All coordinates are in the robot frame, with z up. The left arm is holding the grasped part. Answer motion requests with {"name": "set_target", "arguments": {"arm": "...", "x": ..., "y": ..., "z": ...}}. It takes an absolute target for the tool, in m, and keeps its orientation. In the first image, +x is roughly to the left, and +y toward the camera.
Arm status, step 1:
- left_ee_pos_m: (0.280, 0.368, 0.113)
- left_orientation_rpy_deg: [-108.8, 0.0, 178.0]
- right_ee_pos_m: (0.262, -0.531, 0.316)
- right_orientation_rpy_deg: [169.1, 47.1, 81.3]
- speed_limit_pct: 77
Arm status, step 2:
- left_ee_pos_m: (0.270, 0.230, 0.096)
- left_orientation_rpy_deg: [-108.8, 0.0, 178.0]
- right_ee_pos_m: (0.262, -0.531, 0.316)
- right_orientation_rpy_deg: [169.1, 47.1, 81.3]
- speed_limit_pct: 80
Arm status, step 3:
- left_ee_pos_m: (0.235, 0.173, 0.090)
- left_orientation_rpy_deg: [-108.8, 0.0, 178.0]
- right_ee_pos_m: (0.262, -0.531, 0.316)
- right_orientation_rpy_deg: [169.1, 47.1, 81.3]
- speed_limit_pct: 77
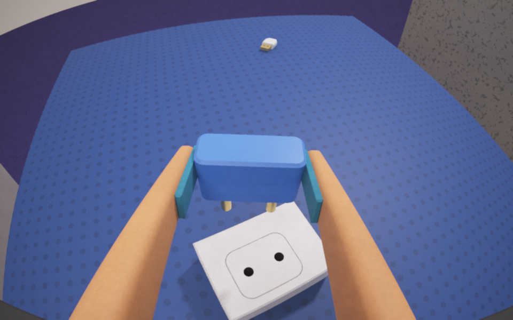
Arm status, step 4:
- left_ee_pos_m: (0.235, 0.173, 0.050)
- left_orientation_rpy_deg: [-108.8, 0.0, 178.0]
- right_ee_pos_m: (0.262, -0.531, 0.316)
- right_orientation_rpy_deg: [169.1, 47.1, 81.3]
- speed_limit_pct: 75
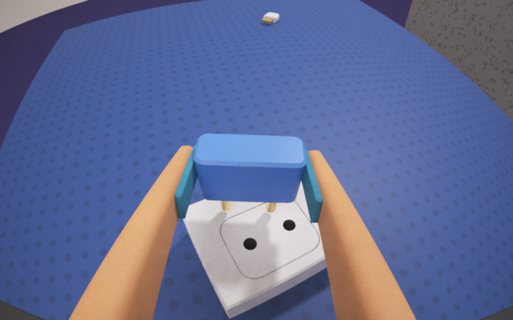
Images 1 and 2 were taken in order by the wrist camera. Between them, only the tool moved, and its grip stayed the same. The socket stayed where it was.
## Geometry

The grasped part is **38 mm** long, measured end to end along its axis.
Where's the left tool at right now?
(0.235, 0.173, 0.050)
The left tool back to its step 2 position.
{"name": "set_target", "arguments": {"arm": "left", "x": 0.270, "y": 0.230, "z": 0.096}}
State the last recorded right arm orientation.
[169.1, 47.1, 81.3]
